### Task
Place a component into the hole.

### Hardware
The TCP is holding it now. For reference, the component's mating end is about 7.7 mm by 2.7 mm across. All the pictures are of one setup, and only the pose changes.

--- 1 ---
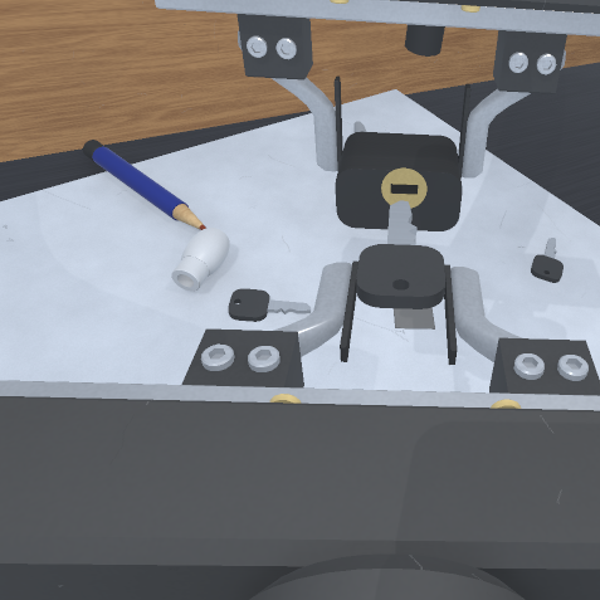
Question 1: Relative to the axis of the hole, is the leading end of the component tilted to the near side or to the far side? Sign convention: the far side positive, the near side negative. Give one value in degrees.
0

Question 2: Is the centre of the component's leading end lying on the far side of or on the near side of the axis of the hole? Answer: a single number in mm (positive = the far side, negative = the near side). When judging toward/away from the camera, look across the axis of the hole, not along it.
0.0

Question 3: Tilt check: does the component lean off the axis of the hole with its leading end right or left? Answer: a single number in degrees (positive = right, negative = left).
0

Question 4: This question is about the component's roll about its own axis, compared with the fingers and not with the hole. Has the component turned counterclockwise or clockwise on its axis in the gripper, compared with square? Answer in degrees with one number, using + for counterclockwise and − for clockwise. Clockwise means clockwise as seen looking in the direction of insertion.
0
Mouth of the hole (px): (404, 189)
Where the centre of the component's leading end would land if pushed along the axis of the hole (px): (404, 189)

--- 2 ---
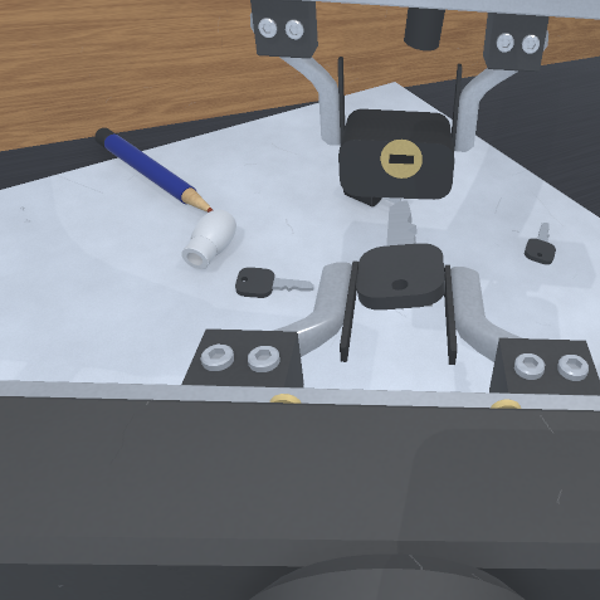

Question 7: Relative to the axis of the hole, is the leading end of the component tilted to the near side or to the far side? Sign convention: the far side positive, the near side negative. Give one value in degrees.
0

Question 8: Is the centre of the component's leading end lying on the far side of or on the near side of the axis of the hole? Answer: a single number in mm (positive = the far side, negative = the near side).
0.1

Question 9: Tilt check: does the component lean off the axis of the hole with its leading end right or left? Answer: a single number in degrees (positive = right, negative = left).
0

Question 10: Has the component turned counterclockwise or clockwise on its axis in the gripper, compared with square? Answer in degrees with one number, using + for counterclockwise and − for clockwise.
8
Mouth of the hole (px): (401, 159)
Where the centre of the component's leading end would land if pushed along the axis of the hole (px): (405, 159)

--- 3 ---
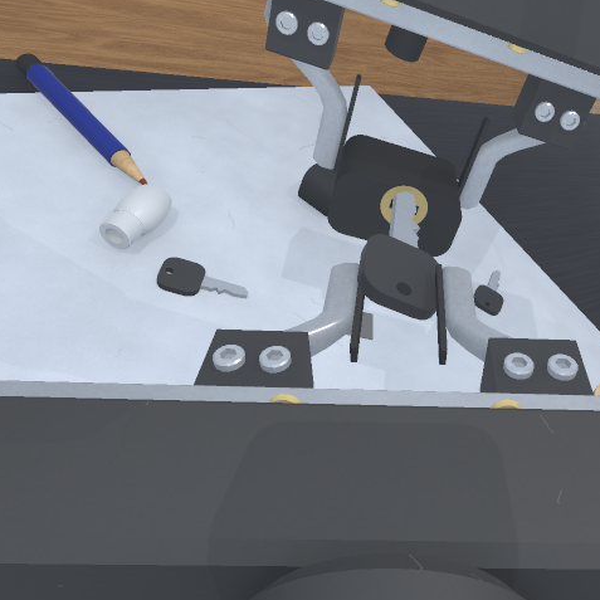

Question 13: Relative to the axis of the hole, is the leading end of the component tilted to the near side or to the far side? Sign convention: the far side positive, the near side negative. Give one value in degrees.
-5

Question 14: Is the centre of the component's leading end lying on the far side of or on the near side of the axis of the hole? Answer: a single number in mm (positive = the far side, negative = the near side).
-4.1

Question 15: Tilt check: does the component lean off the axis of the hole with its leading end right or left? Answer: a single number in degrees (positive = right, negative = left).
2

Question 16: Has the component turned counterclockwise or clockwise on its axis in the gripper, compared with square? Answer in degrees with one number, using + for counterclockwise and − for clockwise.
-26
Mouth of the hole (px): (404, 207)
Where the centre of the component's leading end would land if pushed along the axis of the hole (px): (407, 194)

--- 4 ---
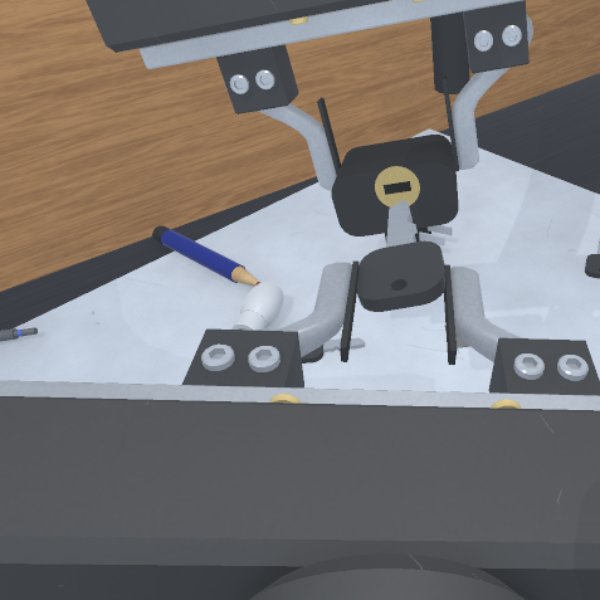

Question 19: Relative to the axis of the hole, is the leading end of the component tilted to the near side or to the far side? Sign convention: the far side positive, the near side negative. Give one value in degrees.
-5

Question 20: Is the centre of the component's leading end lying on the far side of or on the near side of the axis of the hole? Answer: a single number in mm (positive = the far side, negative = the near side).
0.0

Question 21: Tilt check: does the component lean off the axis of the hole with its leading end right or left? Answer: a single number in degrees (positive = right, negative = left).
-3

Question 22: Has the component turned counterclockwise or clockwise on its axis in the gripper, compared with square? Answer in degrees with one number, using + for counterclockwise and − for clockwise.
15
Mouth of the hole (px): (397, 187)
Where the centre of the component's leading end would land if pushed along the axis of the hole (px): (405, 189)

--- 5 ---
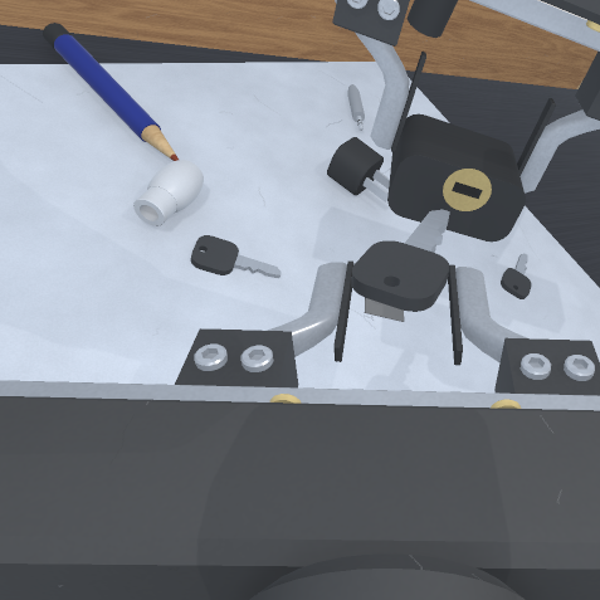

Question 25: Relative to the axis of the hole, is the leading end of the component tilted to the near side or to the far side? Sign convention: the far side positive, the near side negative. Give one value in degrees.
8

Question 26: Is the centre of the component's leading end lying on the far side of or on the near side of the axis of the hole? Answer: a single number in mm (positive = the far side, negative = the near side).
5.8

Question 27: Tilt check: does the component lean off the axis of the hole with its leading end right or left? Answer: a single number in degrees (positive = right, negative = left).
19

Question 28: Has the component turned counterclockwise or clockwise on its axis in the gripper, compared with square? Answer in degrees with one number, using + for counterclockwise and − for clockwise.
-4
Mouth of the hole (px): (467, 190)
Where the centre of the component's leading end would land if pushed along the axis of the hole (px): (445, 210)

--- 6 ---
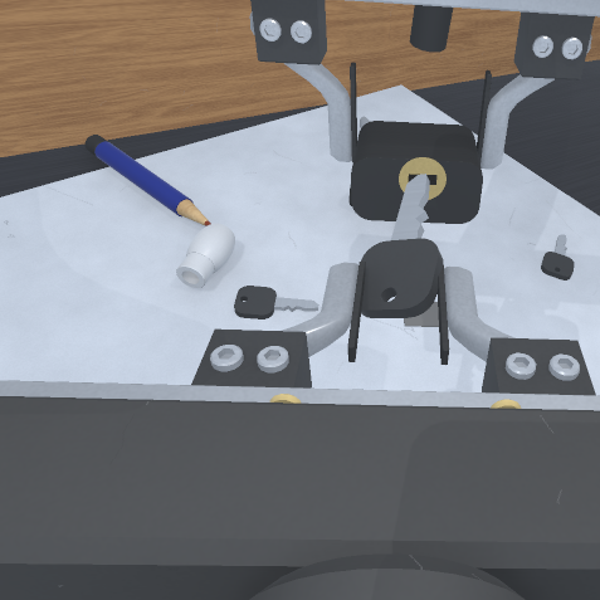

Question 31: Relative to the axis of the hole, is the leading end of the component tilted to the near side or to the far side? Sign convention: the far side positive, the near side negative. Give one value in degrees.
-18

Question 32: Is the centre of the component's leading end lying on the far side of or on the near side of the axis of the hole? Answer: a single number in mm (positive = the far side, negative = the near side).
-4.4

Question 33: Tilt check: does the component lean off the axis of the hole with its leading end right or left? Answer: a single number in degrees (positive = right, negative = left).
12

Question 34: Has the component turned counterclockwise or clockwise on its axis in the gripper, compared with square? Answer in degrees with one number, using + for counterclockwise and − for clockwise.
23
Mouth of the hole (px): (422, 179)
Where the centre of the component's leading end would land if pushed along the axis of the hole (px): (423, 165)

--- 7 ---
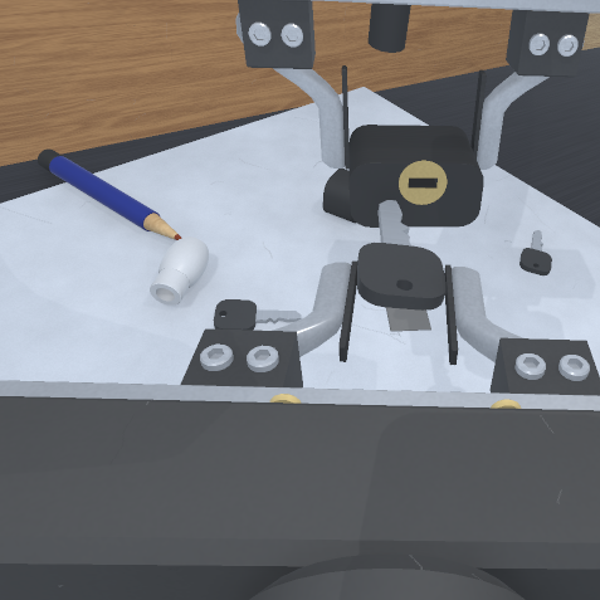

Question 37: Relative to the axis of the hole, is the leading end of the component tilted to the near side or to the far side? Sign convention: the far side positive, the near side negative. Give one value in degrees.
-1

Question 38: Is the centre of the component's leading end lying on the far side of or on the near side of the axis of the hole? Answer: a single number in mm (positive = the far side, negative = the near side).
4.5

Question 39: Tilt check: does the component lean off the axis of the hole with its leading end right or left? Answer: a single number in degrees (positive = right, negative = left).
-1

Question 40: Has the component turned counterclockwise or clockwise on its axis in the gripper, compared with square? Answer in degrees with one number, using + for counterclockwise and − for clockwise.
-9
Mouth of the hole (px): (422, 183)
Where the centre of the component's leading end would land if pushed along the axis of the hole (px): (391, 202)

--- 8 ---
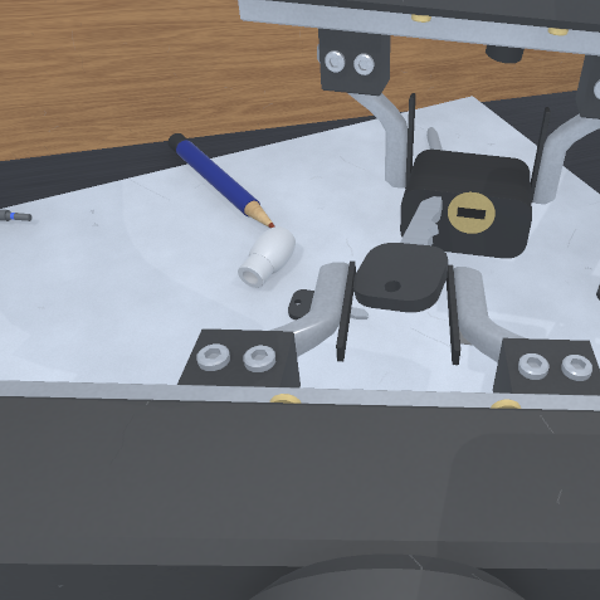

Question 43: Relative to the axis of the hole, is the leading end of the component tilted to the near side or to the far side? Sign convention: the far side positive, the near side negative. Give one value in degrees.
-5

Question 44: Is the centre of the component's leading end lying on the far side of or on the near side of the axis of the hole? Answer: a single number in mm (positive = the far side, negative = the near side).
-3.6

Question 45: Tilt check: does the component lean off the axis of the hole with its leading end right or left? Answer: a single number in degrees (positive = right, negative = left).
8

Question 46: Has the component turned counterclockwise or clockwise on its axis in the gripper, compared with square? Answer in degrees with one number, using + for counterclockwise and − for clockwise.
9
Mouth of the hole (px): (471, 213)
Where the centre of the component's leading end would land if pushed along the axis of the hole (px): (438, 196)
